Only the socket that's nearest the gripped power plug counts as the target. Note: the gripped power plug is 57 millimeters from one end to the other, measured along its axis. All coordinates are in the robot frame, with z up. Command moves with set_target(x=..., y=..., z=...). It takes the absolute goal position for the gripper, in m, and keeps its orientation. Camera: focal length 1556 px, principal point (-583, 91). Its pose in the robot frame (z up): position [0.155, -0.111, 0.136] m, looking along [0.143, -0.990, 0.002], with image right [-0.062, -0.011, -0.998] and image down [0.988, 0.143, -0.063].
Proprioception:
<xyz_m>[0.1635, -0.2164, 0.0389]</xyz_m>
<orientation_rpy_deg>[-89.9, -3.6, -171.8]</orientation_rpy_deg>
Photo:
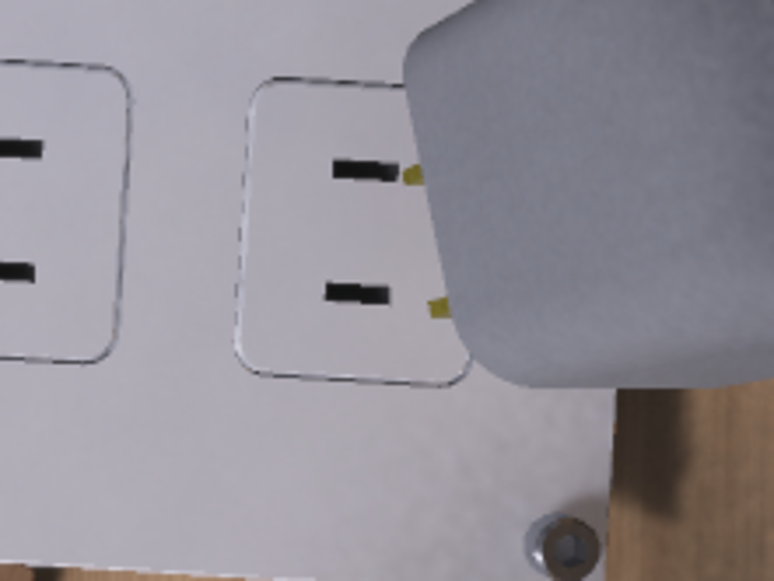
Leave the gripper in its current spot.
set_target(x=0.1635, y=-0.2164, z=0.0389)
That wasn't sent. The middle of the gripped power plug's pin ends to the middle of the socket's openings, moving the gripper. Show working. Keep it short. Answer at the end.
Now at [0.1635, -0.2164, 0.0389]
Move by [0.0017, -0.0120, 0.0008]
x: 0.1635 + 0.0017 = 0.1652
y: -0.2164 - 0.0120 = -0.2284
z: 0.0389 + 0.0008 = 0.0397
Final answer: set_target(x=0.1652, y=-0.2284, z=0.0397)
